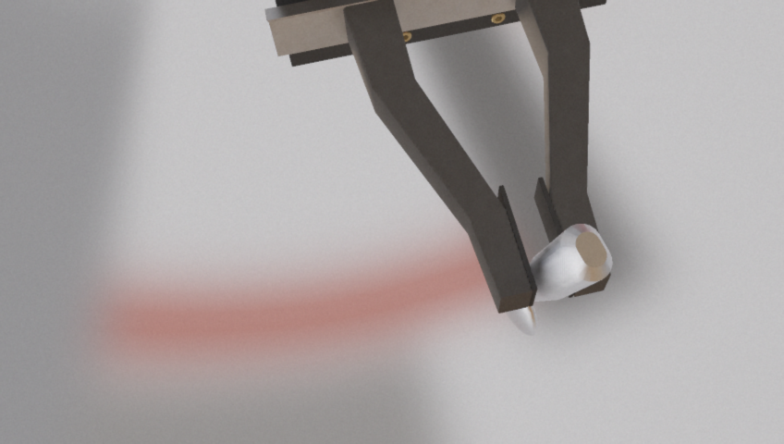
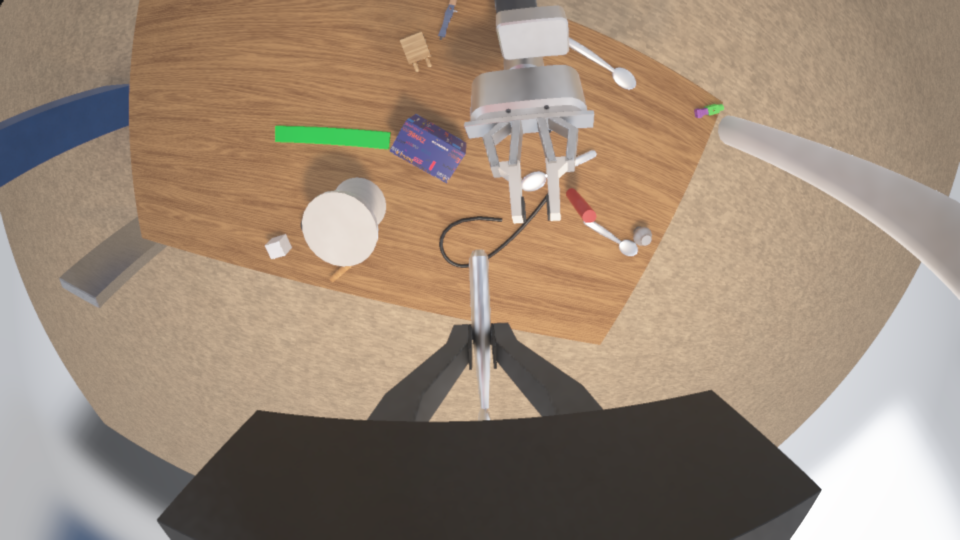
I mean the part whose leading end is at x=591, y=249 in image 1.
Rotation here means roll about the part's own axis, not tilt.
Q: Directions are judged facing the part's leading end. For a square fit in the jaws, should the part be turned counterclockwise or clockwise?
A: Clockwise
